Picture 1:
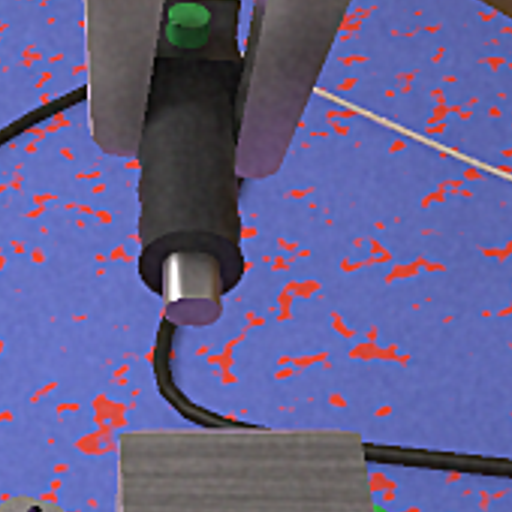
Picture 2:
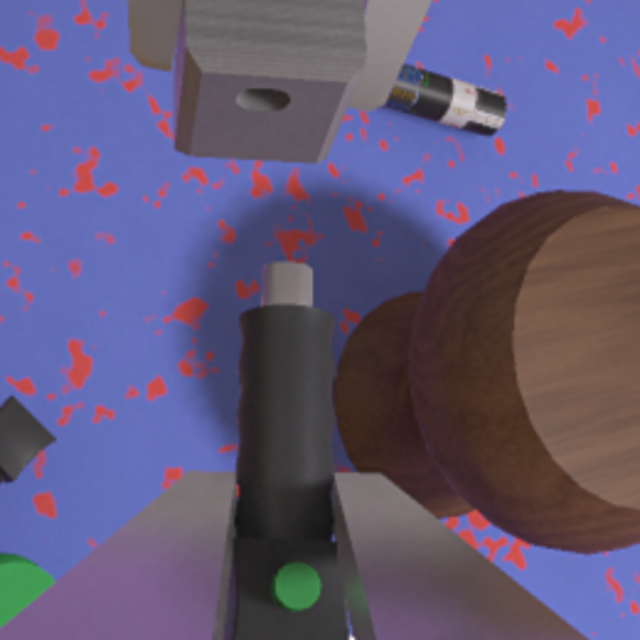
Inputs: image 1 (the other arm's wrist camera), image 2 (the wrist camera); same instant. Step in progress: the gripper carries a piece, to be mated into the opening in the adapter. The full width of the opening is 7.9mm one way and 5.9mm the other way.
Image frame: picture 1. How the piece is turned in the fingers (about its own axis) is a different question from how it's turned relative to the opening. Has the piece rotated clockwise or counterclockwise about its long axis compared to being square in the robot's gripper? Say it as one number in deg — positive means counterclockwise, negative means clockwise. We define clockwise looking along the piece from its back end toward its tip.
-8.5
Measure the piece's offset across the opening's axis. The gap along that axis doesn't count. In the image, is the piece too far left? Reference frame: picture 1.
Yes
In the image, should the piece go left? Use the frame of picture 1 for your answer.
No
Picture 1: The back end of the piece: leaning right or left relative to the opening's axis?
Right
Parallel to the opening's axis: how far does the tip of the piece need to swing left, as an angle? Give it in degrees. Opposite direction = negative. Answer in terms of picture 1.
-2.4
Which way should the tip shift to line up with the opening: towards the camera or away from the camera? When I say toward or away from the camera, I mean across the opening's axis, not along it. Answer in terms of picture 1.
Towards
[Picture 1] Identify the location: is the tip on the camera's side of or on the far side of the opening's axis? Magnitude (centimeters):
0.22 cm to the far side
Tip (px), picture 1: [193, 312]
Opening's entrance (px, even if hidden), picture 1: [239, 462]
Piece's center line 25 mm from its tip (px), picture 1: [187, 174]
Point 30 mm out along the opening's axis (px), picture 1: [217, 266]
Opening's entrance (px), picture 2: [263, 99]
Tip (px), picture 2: [287, 269]
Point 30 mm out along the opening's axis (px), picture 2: [268, 295]
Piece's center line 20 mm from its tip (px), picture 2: [285, 406]
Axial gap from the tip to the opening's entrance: 2.49 cm
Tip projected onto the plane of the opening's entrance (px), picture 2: [282, 111]
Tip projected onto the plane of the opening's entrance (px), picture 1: [208, 476]
